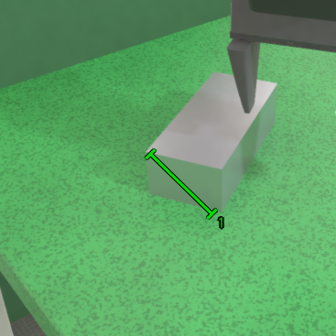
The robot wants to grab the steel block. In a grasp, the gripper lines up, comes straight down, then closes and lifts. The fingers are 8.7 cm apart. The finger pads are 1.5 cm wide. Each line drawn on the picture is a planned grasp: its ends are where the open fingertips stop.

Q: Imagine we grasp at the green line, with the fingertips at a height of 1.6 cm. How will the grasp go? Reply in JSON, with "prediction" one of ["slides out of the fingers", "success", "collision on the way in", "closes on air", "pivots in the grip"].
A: {"prediction": "slides out of the fingers"}
